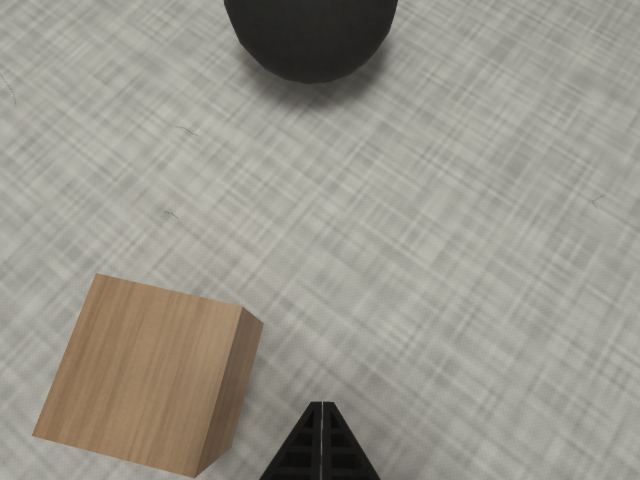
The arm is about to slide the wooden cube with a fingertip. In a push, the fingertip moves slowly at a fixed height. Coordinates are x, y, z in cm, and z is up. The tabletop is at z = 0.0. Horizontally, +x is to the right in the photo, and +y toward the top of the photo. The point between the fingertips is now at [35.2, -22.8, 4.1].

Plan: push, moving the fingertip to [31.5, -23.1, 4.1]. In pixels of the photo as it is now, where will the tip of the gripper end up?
[191, 424]

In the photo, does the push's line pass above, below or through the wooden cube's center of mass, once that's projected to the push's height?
Below it

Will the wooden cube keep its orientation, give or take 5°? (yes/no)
no

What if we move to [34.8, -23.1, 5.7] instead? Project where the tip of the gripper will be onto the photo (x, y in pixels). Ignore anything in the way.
[302, 430]

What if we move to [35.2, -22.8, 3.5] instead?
[322, 408]

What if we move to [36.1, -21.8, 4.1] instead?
[352, 375]

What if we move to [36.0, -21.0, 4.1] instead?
[348, 347]
